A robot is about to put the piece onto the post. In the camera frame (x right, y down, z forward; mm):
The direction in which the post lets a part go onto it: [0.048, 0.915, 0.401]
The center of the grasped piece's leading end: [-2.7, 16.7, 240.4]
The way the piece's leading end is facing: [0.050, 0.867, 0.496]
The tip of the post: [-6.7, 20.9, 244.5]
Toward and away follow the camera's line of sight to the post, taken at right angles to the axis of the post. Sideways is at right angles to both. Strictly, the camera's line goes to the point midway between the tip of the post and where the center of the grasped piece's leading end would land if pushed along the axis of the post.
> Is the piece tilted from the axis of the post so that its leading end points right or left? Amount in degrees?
0 deg
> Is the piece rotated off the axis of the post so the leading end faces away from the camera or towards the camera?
away
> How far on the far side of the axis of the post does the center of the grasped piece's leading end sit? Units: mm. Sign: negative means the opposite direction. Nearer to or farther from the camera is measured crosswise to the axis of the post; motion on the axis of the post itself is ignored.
-2.3
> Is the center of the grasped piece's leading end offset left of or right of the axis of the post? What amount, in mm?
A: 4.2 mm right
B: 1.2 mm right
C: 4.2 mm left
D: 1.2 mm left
A
